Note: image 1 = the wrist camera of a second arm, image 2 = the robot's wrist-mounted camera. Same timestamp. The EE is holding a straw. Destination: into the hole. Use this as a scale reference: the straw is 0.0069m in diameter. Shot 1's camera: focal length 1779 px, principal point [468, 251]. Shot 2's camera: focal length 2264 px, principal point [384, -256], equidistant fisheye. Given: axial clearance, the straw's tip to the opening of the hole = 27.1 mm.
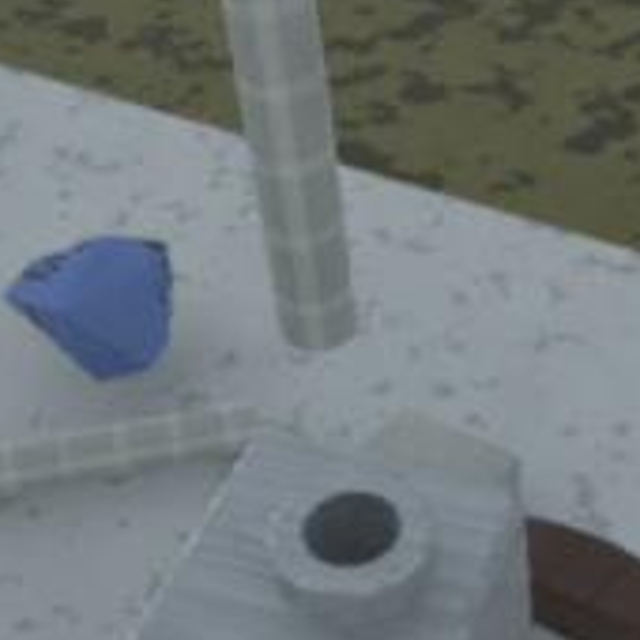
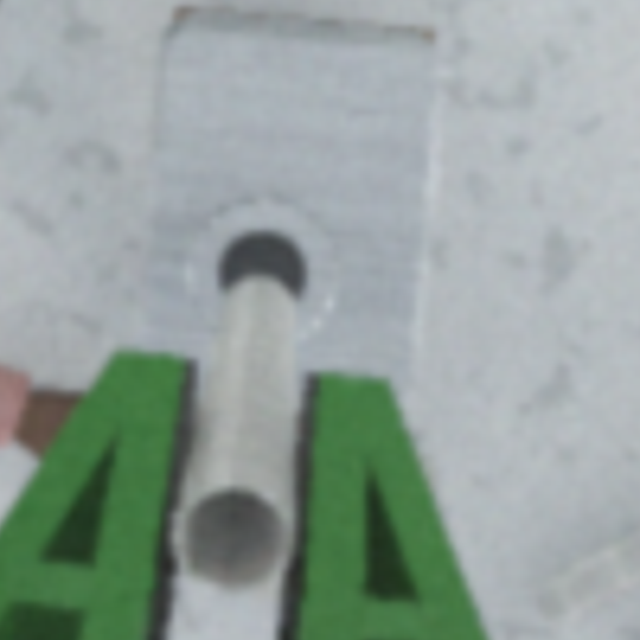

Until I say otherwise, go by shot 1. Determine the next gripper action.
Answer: It's lined up and straight, so guide it straight in.
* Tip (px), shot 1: [319, 324]
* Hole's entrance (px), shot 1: [351, 528]
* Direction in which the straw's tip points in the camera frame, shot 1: [0.06, 0.76, 0.65]
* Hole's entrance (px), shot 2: [262, 274]
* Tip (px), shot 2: [258, 313]
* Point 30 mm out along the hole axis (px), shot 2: [257, 319]
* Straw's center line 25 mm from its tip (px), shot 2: [252, 361]
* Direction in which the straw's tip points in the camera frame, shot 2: [-0.04, 0.09, 1.00]
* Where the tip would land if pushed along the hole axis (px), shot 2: [262, 273]
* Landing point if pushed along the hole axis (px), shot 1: [351, 529]
